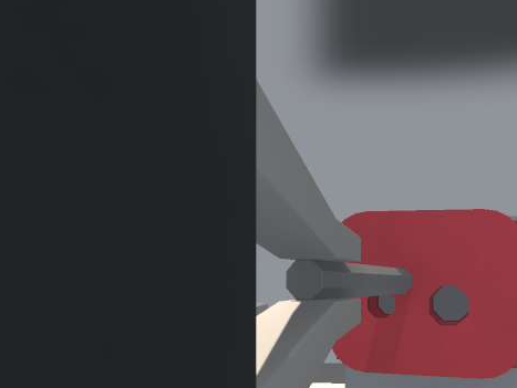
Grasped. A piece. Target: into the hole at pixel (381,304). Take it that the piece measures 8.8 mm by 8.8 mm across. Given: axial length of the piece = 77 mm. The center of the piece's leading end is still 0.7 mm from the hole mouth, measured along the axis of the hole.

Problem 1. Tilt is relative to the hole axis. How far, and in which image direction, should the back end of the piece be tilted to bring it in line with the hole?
7° to the right

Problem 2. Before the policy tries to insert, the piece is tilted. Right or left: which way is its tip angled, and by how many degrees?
Right, 7 degrees

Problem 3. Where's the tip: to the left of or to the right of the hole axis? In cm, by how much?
0.7 cm right

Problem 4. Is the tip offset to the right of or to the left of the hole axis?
right

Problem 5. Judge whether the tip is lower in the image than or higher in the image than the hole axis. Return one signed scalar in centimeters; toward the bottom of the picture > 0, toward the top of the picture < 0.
-0.8

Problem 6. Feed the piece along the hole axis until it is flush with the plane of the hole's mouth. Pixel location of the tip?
(400, 281)

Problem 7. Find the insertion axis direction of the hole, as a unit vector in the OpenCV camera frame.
[0.23, 0.00, 0.97]

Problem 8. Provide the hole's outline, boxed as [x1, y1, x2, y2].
[367, 290, 394, 317]

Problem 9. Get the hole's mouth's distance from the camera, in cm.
18.3 cm

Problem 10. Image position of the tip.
(399, 281)

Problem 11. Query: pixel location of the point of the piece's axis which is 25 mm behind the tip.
(378, 280)
